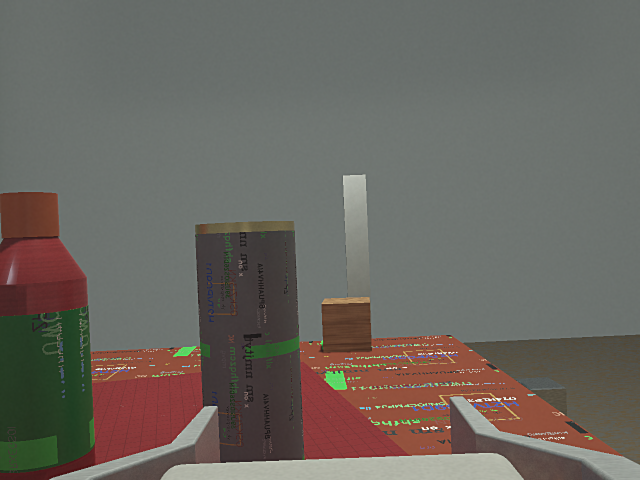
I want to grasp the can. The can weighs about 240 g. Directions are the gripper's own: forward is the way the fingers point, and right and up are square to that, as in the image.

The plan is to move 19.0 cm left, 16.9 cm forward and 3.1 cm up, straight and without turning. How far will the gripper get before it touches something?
About 17.4 cm

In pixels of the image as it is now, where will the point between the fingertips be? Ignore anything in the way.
(5, 295)
